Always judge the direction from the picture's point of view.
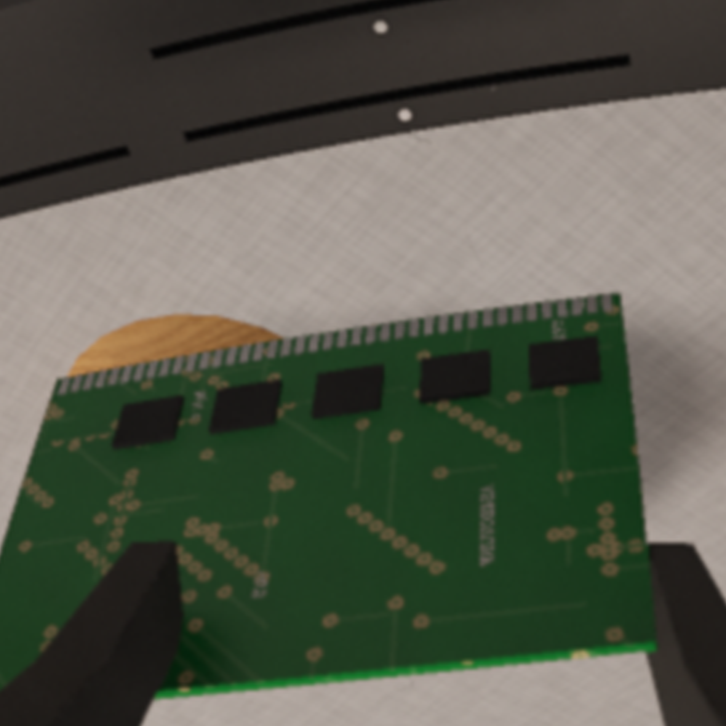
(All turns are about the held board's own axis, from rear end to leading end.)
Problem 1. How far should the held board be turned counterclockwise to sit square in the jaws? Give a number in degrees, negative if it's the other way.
-10.5
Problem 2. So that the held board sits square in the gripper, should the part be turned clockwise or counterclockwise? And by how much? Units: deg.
10.5° clockwise
